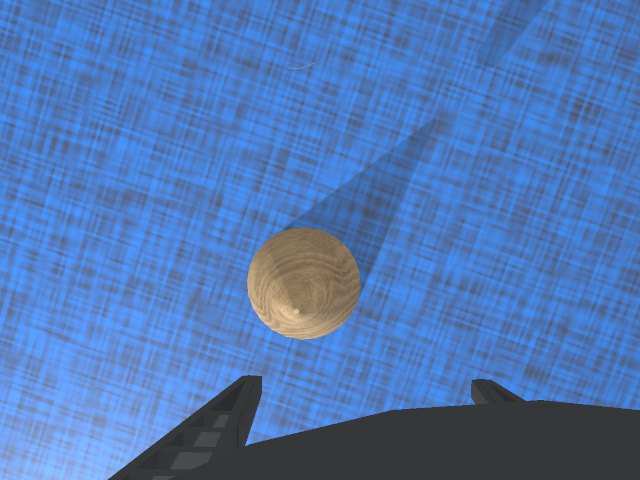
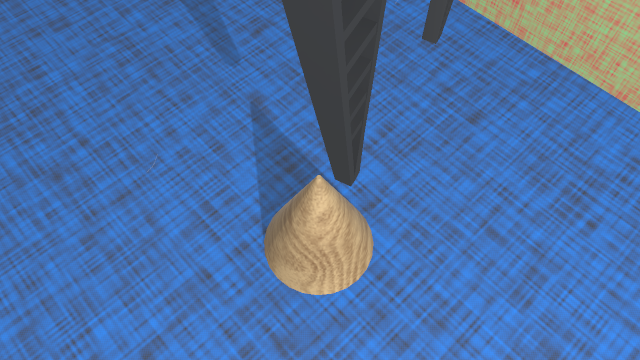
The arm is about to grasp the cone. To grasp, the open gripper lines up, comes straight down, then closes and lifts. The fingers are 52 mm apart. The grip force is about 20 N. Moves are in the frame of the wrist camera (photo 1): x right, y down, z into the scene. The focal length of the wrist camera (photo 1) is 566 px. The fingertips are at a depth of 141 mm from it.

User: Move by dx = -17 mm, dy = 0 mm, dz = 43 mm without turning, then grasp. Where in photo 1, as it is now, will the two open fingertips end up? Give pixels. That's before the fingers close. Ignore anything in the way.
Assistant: (224, 351) and (383, 354)

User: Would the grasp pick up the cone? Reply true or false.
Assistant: false

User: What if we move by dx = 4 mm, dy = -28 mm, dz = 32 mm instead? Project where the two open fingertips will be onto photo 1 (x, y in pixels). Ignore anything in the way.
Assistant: (284, 265) and (454, 267)

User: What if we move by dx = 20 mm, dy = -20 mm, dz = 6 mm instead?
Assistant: (340, 303) and (541, 306)

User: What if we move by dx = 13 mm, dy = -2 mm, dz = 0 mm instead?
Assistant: (315, 376) and (524, 380)

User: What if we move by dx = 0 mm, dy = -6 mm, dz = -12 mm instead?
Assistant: (255, 372) and (483, 376)

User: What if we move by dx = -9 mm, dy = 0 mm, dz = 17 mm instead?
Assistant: (235, 369) and (421, 372)

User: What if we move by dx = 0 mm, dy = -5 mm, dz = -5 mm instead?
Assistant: (260, 367) and (476, 371)

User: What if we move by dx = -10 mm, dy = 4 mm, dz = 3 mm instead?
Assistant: (224, 396) and (428, 399)
